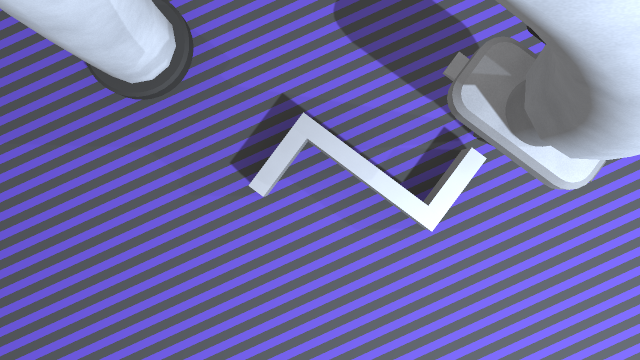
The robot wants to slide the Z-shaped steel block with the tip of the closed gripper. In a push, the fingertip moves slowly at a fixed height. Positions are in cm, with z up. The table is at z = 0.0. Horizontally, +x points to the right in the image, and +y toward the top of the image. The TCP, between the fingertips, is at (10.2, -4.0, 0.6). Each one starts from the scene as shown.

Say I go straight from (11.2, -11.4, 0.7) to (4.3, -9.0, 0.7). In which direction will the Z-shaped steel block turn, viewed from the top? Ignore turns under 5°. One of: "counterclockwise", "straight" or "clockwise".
straight

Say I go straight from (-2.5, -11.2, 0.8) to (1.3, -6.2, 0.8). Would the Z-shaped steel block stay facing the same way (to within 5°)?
Yes.

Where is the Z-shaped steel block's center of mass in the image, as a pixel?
(365, 172)

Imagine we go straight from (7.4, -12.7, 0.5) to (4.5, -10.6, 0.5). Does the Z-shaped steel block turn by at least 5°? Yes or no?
No

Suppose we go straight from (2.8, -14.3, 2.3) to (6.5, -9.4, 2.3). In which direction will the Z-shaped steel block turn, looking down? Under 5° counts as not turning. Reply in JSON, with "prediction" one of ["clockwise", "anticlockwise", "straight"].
{"prediction": "anticlockwise"}

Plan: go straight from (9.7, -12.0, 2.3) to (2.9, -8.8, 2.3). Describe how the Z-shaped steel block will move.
It slides along with almost no turn.

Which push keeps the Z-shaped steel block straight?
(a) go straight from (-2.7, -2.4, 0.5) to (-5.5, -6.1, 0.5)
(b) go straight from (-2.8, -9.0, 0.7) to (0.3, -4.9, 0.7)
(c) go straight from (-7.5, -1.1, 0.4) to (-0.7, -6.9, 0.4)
(c)

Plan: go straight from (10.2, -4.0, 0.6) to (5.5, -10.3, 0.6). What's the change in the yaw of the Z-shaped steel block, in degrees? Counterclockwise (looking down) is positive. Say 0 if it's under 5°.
-24

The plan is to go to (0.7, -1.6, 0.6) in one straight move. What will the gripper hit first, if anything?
Nothing

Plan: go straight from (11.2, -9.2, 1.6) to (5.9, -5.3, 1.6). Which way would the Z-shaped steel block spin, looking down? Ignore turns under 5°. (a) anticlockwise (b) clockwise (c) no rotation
a
